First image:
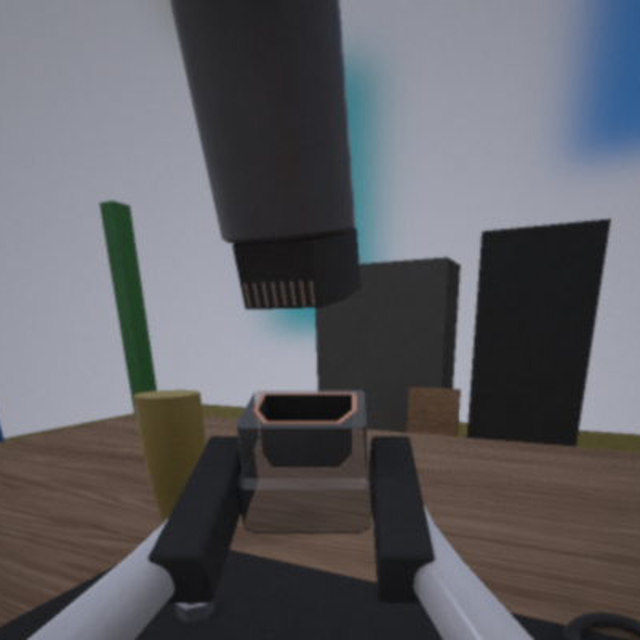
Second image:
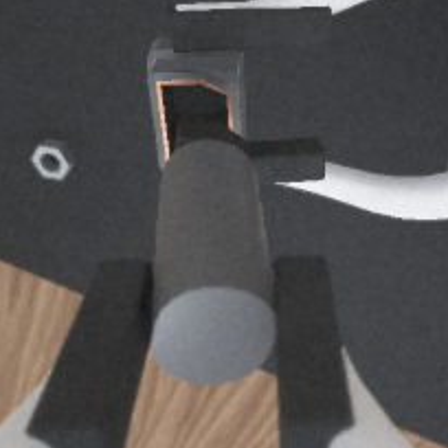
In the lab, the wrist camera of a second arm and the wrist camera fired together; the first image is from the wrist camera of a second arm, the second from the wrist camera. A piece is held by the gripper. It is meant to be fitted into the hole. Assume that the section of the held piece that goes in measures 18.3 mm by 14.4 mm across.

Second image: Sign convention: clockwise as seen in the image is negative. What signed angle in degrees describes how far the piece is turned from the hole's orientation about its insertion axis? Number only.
-16
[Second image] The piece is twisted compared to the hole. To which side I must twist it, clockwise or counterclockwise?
Counterclockwise
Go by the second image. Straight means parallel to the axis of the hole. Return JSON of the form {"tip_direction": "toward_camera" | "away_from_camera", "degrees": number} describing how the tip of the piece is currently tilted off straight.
{"tip_direction": "toward_camera", "degrees": 4}
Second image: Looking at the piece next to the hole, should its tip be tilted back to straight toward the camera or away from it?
Its tip should be tilted back away from the camera.
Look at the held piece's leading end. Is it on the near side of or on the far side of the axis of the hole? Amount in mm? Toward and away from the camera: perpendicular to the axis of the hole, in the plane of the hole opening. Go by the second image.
Near side, 0.6 mm
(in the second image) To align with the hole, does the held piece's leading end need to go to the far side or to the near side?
Far side
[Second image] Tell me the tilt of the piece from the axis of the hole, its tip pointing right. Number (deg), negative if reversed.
-3
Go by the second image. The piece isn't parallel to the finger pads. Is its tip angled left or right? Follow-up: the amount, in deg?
Left, 5°
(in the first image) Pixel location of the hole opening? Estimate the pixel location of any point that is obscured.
(305, 407)
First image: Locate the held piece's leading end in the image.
(298, 299)
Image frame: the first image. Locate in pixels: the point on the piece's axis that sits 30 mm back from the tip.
(264, 61)
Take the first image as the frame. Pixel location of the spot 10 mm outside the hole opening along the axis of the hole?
(302, 357)
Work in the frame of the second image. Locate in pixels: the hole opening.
(197, 123)
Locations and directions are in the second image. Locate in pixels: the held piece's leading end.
(207, 161)
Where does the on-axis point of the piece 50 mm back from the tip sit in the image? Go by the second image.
(214, 337)
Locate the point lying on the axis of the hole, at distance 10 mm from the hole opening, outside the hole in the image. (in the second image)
(195, 141)
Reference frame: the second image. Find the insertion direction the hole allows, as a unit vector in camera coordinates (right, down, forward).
[-0.06, -0.62, 0.79]
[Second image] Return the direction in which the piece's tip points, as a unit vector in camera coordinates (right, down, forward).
[-0.11, -0.68, 0.73]
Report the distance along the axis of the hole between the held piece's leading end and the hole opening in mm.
20.7 mm
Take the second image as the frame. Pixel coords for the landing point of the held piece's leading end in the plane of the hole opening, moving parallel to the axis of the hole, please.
(209, 122)
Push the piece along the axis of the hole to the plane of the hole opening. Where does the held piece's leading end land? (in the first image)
(305, 412)
